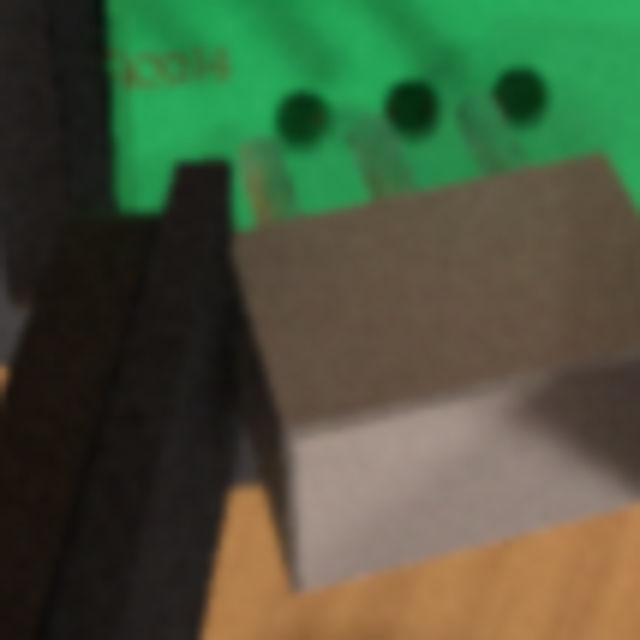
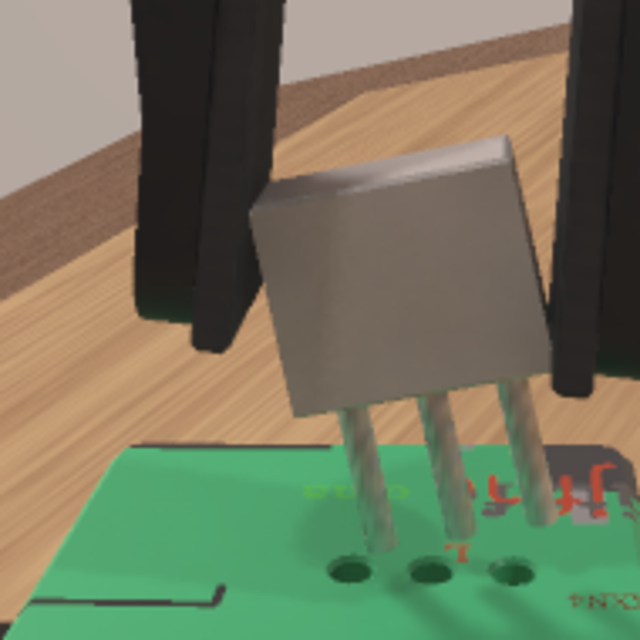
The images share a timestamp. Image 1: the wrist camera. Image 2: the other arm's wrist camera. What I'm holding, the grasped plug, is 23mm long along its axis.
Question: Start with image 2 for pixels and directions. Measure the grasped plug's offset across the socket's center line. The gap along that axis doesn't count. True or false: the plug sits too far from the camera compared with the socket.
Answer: False

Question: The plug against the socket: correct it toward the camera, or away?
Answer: away

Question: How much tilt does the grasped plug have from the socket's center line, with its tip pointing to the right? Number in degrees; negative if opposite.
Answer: +10

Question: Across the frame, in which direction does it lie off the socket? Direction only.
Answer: right

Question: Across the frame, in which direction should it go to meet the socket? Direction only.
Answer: left

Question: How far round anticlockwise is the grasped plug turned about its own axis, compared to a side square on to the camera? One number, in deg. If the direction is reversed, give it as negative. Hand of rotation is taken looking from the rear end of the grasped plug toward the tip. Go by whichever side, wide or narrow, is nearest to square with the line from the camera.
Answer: -9
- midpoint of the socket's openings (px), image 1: (410, 109)
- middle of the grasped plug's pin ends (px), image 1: (369, 135)
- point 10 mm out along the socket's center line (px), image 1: (425, 236)
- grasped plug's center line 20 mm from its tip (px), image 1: (486, 413)
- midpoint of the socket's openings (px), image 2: (431, 569)
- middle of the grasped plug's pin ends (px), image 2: (462, 532)
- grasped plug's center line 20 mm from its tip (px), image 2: (391, 215)
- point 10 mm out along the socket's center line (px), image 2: (424, 409)
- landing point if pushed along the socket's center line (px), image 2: (464, 574)
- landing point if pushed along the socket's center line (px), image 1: (367, 104)

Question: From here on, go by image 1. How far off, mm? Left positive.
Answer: 2.0 mm

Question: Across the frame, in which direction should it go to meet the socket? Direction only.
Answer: right
